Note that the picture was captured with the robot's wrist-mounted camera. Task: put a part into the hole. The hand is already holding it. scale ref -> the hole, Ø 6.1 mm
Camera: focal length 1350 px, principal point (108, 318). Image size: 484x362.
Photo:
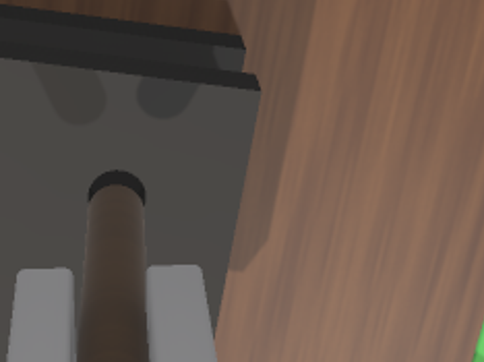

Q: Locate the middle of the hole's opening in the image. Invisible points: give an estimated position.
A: (117, 197)
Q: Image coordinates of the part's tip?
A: (116, 211)
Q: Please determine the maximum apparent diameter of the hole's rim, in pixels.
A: 58 px
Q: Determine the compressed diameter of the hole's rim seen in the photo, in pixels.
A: 54 px
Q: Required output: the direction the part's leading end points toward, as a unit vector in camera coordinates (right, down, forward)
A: [0.01, -0.40, 0.92]
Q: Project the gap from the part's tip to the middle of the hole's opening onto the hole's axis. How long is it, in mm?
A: 11 mm
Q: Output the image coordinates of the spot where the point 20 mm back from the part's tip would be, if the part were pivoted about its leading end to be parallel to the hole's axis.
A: (119, 302)
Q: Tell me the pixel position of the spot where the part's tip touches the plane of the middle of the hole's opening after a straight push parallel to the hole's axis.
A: (114, 171)
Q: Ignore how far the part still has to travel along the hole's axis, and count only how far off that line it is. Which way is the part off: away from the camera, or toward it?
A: toward
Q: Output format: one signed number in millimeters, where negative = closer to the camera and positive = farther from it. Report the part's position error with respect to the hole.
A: -3
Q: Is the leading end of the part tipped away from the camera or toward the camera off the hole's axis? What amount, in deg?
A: away, 3.2°
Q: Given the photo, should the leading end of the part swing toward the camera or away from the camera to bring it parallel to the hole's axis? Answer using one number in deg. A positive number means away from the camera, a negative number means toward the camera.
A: -3.2
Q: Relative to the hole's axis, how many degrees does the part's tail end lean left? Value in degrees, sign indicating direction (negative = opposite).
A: 1.1
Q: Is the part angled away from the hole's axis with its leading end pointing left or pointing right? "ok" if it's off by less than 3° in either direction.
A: ok
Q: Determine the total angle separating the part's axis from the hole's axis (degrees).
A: 3.4°
